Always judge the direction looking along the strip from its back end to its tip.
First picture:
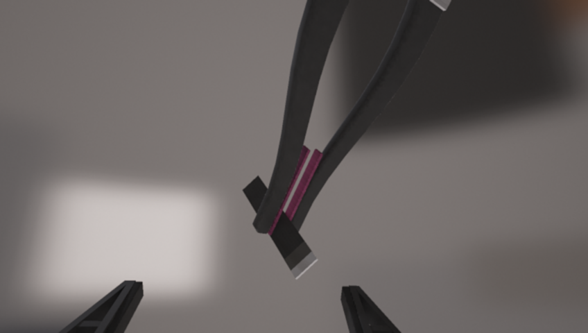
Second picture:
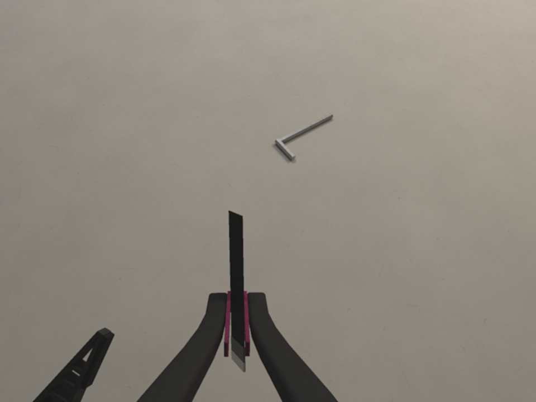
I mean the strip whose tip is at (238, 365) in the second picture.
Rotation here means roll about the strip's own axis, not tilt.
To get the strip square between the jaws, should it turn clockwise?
Yes
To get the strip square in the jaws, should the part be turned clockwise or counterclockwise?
Clockwise
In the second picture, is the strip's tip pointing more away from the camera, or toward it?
Away
